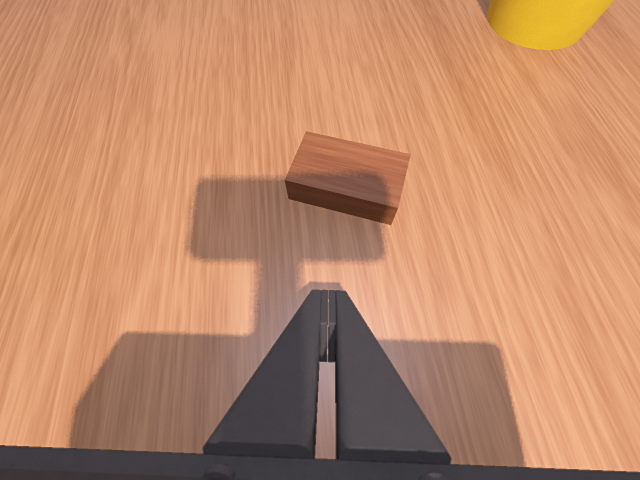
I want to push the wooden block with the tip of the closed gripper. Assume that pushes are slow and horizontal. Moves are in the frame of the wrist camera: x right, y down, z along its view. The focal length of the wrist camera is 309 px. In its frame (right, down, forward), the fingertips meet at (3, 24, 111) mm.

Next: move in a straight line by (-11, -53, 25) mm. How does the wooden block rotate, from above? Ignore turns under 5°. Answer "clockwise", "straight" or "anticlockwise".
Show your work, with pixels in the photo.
The push goes from (328, 307) to (302, 176).
In the photo, it goes mostly up.
The center of mass is at (347, 177).
The push's line passes left of the center of mass.
Pushing up, left of the center of mass, turns it clockwise.
Answer: clockwise
